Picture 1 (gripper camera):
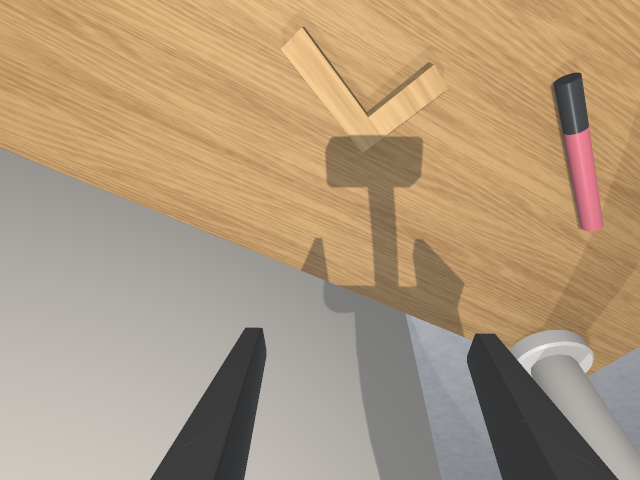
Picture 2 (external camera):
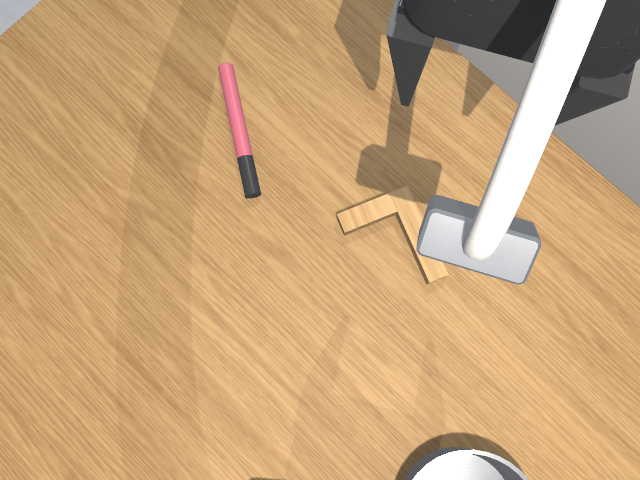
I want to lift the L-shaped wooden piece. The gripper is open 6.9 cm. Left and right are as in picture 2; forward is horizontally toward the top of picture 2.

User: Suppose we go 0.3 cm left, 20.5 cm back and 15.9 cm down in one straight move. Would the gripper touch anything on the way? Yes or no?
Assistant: No
